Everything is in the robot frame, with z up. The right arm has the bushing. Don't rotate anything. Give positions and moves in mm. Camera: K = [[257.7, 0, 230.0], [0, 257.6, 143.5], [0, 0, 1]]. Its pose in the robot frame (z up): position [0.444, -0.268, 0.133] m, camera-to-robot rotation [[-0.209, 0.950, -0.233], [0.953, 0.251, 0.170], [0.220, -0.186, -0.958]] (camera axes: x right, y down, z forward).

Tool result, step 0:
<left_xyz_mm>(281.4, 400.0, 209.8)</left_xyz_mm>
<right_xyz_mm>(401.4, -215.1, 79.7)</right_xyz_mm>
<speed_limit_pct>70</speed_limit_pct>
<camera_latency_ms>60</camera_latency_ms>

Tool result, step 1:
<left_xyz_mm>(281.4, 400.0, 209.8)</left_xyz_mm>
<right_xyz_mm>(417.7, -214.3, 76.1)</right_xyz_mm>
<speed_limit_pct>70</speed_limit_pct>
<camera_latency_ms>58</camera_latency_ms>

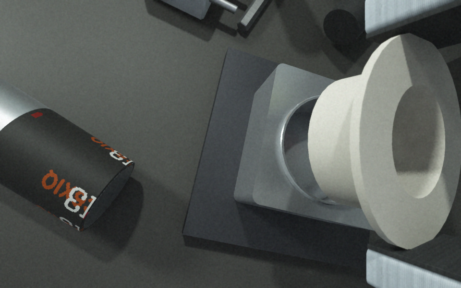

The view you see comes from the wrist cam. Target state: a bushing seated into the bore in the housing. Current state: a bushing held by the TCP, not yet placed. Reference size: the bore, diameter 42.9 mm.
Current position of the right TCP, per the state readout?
(417.7, -214.3, 76.1)
